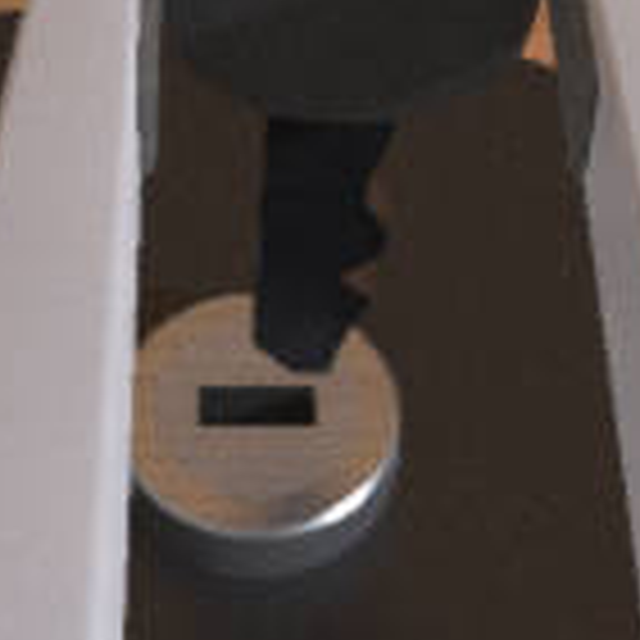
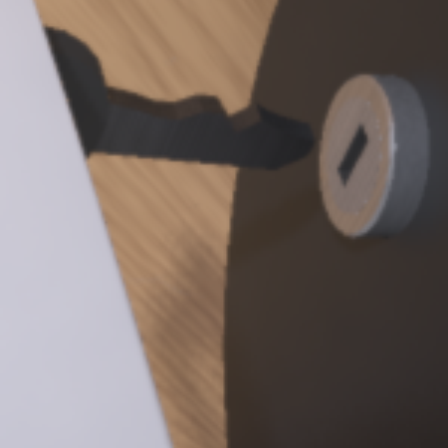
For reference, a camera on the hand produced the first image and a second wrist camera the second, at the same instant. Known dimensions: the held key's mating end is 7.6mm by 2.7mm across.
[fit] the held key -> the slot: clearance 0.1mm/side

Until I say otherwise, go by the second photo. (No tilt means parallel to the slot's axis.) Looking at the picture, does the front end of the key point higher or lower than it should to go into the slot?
lower
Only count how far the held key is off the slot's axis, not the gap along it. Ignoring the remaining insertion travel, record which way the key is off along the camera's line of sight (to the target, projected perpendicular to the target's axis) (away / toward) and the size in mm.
Toward, 3.2 mm
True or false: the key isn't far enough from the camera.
True
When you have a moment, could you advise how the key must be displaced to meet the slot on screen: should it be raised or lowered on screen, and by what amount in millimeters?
Lowered, 1.4 mm
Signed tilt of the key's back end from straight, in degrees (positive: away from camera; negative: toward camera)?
-2°
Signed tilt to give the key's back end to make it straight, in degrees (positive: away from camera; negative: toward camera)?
+2°
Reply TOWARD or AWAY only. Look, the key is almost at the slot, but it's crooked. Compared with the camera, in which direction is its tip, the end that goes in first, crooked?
AWAY
